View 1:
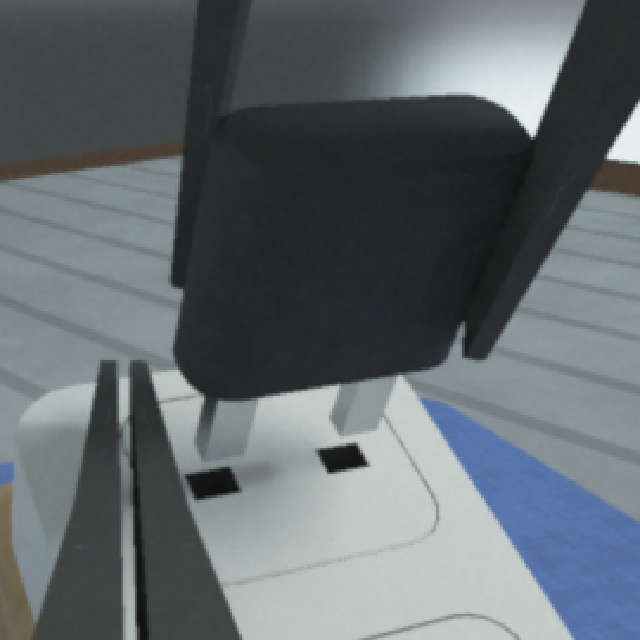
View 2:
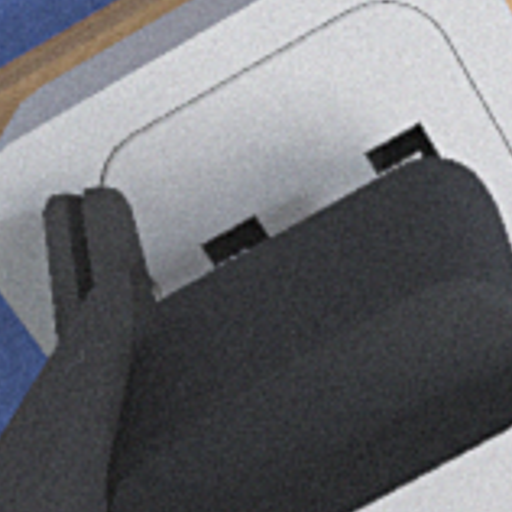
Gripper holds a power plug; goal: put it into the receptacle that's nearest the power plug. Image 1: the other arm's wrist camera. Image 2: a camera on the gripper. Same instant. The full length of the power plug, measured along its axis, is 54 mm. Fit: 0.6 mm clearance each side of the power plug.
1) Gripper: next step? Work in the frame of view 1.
It's lined up and straight, so slide it straight in.

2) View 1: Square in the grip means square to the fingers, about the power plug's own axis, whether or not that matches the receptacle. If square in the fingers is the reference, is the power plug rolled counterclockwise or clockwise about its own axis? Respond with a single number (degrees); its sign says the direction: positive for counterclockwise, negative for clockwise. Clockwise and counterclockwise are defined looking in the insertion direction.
+31.0
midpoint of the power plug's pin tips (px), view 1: (286, 438)
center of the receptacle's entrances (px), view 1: (279, 470)
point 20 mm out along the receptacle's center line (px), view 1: (307, 379)
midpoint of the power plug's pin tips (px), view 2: (318, 227)
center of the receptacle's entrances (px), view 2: (320, 202)
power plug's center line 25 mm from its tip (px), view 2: (320, 313)
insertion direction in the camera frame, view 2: [-0.09, -0.38, 0.92]
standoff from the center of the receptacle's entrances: 7.7 mm
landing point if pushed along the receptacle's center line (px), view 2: (317, 205)
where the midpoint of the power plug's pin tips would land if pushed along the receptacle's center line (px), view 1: (276, 471)

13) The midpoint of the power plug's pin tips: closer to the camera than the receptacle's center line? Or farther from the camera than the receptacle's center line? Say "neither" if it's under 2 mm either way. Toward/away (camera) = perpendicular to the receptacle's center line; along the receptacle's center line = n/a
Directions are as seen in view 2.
neither
